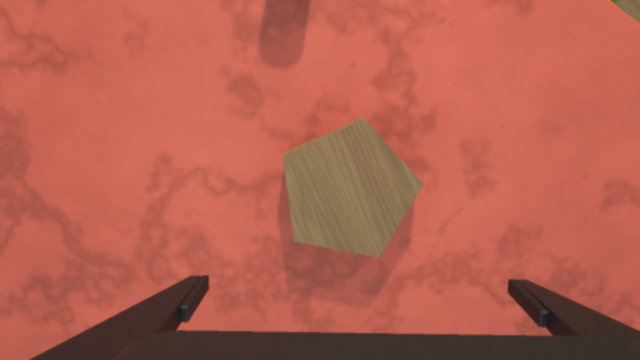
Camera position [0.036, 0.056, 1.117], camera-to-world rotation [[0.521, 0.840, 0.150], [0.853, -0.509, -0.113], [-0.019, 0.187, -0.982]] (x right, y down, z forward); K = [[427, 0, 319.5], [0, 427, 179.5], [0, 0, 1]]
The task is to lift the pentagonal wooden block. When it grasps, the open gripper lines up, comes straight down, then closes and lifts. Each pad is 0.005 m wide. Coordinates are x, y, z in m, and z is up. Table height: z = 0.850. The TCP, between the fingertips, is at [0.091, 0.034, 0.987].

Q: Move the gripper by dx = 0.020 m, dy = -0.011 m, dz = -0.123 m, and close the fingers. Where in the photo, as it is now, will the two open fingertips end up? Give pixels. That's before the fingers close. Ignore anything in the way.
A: [267, 233] and [423, 234]

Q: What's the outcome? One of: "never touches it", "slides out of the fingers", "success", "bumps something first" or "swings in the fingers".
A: success

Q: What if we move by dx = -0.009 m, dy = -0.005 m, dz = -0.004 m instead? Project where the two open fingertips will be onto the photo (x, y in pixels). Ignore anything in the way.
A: [185, 262] and [475, 265]

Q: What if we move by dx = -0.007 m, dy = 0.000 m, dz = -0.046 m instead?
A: [230, 224] and [455, 226]

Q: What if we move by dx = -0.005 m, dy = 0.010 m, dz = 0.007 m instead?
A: [219, 261] and [537, 265]

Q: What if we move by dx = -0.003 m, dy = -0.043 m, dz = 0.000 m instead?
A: [101, 336] and [388, 340]

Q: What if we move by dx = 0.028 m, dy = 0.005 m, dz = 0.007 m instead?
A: [265, 352] and [571, 357]

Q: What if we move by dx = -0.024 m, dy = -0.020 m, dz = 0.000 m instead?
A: [118, 252] and [418, 256]

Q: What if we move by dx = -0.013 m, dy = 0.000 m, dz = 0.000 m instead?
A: [186, 249] and [488, 252]

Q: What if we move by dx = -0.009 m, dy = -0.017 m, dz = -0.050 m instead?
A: [197, 236] and [416, 238]
